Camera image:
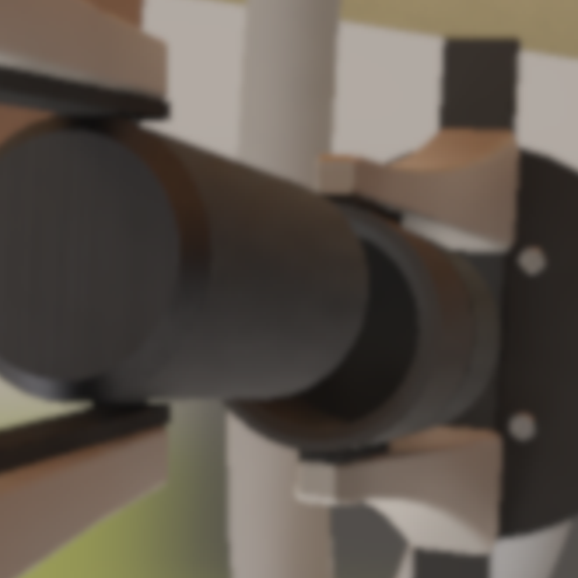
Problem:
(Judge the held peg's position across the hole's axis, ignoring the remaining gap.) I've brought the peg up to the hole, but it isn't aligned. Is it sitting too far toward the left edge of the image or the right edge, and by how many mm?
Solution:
The right edge, 2 mm

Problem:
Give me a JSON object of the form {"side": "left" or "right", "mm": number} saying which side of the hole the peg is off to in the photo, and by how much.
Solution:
{"side": "right", "mm": 2}

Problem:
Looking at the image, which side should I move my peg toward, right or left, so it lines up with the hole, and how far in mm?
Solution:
Left, 2 mm

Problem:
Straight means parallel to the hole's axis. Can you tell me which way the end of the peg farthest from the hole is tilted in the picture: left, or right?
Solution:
Left

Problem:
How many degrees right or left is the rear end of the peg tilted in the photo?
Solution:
2.9° left.

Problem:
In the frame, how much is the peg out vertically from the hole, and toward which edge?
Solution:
4 mm, toward the top edge
